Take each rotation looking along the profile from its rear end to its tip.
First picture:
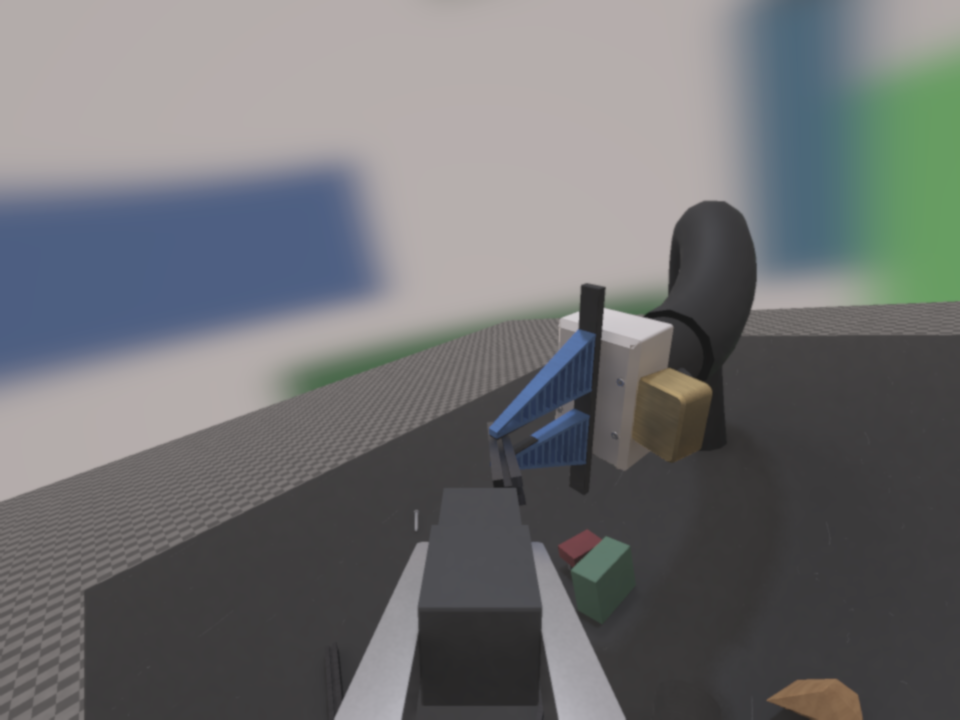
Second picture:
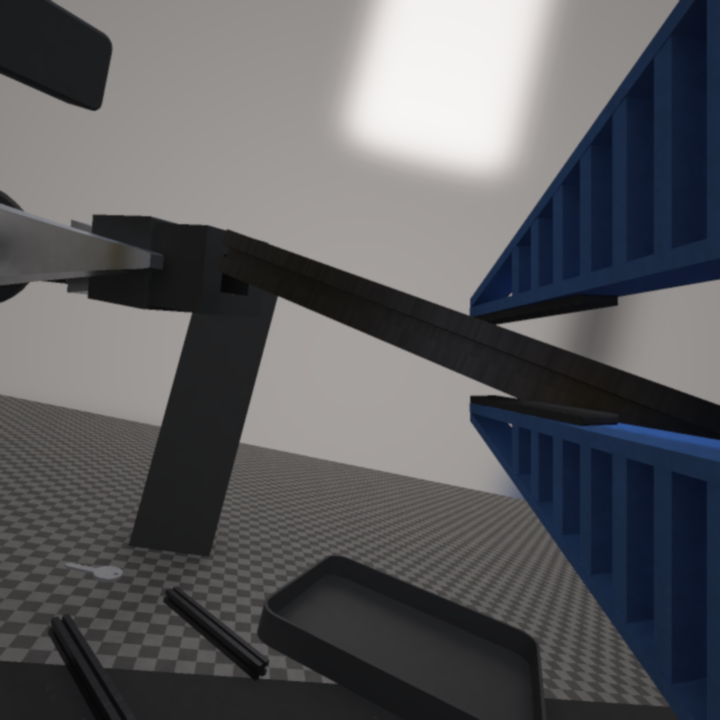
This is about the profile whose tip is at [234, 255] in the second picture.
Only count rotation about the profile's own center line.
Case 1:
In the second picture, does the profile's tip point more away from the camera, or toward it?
away
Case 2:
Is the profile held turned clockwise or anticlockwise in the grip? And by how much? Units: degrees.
clockwise, 6.9°
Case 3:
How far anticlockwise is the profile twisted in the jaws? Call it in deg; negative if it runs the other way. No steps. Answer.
-6.9
